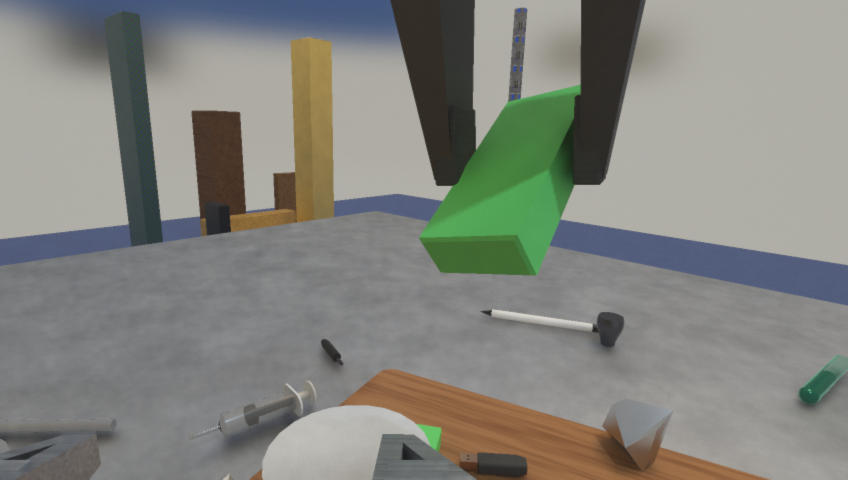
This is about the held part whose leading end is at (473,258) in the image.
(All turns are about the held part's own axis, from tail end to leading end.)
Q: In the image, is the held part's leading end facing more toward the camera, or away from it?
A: toward

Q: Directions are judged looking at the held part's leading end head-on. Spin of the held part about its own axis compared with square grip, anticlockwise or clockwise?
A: anticlockwise

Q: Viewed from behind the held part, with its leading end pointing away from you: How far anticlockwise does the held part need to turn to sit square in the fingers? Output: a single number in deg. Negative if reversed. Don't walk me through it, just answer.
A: +13
